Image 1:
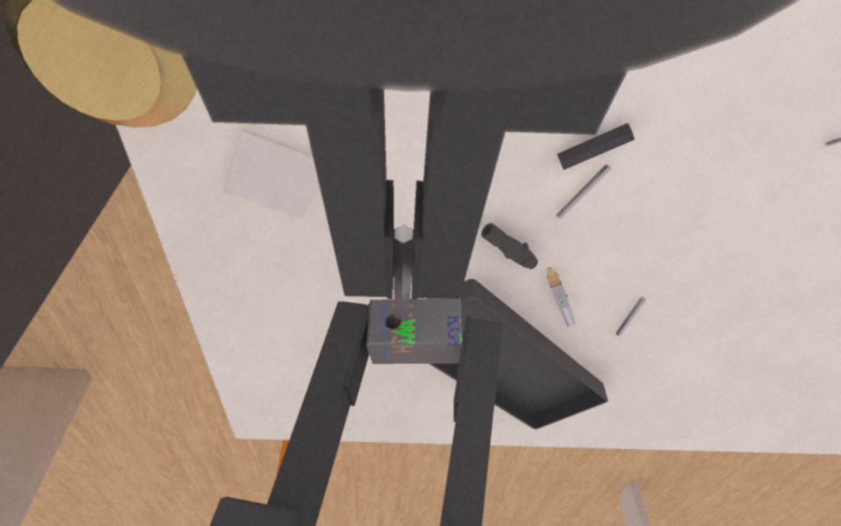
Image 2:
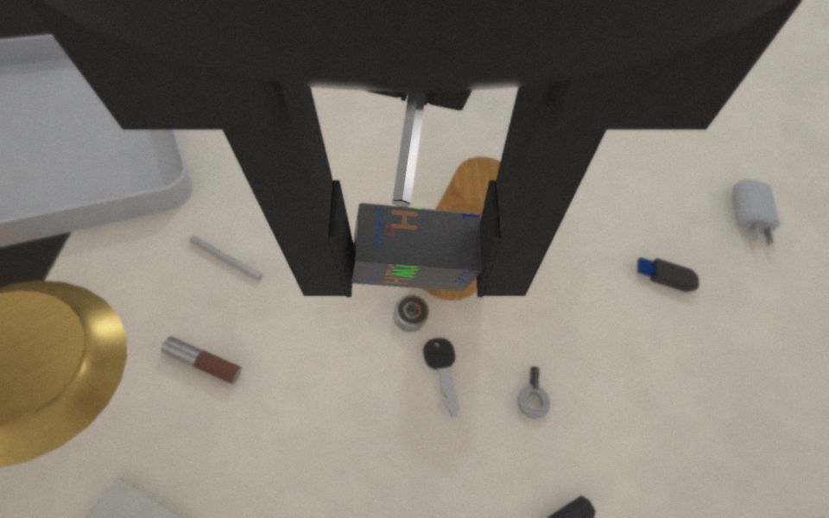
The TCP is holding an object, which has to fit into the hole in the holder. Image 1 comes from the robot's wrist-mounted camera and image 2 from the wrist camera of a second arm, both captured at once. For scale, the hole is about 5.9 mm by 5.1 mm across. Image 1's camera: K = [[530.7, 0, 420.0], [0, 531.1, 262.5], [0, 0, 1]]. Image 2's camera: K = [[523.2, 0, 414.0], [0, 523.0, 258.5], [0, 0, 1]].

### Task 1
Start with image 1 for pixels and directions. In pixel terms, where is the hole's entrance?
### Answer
(392, 321)
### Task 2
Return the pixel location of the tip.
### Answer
(401, 312)
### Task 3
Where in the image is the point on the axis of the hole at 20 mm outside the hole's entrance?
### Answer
(386, 290)
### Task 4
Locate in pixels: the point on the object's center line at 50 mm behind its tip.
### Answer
(403, 237)
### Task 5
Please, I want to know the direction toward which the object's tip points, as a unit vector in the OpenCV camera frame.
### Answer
[-0.04, 0.44, 0.90]
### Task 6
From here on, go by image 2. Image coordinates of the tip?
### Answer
(400, 204)
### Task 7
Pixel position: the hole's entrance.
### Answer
(388, 217)
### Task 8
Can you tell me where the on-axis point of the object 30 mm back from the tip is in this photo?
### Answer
(415, 104)
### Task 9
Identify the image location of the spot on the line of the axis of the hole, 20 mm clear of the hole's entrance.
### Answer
(390, 152)
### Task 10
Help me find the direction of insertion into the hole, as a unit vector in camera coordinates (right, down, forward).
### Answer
[-0.02, 0.94, -0.35]
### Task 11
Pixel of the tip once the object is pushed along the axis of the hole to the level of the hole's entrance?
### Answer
(400, 219)
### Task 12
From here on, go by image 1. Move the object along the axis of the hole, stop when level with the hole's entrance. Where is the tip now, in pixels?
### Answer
(402, 319)
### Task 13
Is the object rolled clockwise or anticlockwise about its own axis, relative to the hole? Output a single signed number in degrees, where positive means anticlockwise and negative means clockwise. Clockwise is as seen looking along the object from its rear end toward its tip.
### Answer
0.0
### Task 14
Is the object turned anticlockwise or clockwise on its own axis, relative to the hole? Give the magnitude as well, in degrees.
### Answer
0.0°
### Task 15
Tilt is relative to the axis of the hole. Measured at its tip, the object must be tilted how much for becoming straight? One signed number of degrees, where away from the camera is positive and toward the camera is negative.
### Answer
-8.6°
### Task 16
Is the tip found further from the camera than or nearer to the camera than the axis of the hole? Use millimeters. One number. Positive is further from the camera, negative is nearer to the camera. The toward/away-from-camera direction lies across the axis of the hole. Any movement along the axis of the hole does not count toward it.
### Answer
0.1
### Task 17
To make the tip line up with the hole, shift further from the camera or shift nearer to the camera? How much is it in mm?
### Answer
Nearer, 0.1 mm
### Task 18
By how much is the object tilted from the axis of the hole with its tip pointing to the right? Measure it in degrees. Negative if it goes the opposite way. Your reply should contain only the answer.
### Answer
-3.6
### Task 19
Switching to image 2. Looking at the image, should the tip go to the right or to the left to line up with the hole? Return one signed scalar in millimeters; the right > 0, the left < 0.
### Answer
-3.2
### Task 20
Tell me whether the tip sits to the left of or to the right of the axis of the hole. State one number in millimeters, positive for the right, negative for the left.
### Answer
3.2
